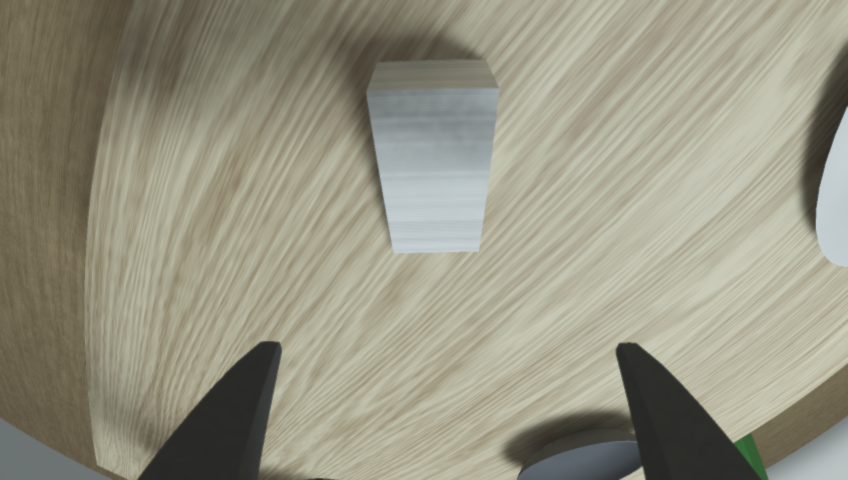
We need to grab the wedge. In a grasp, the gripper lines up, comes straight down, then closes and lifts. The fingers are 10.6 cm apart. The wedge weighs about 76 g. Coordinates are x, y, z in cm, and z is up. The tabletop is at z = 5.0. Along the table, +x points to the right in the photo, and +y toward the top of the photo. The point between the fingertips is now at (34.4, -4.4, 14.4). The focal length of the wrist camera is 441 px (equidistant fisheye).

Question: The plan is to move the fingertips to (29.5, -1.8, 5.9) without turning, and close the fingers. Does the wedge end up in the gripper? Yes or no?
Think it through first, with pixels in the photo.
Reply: Open fingertips: (216, 148) and (456, 145)
Their height above the table: 0.9 cm
Way in: a finger hits the wedge at (458, 159).
Answer: No

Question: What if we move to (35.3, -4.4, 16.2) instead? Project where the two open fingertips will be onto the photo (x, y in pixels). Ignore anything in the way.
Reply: (298, 396) and (658, 390)

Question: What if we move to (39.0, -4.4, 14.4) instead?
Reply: (429, 349) and (725, 336)

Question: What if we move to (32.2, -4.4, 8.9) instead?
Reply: (261, 235) and (524, 239)

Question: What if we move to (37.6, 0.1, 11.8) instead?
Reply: (379, 171) and (712, 186)
